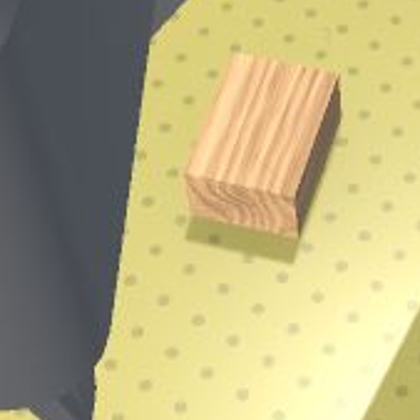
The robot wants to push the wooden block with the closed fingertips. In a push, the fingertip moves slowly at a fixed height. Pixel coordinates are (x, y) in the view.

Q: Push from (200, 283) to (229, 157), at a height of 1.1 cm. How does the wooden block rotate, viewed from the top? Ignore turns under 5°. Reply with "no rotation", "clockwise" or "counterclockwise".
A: clockwise

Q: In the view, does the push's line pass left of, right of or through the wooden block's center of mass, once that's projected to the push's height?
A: Left of it

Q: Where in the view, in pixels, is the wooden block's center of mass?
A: (265, 144)

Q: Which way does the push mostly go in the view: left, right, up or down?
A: up
